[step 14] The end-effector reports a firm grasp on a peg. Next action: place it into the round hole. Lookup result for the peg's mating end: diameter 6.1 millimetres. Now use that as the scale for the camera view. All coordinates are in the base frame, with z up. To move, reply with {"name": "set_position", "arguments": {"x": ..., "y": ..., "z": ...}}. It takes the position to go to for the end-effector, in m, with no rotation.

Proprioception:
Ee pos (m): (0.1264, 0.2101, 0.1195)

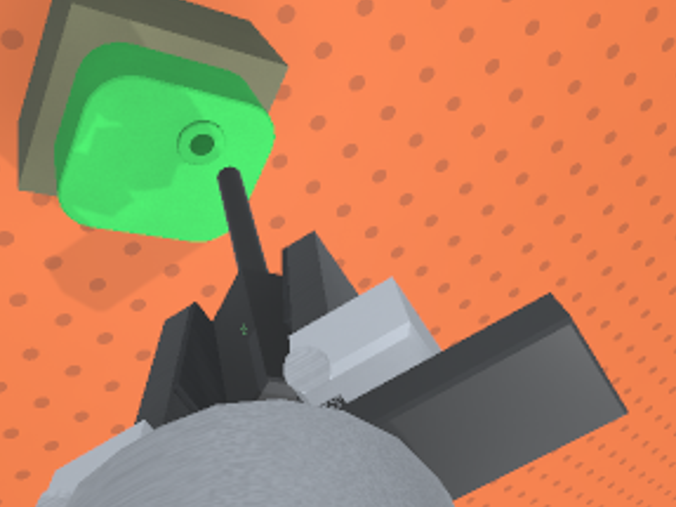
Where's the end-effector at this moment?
(0.1264, 0.2101, 0.1195)
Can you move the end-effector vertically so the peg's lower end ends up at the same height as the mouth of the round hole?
{"name": "set_position", "arguments": {"x": 0.1264, "y": 0.2101, "z": 0.1089}}
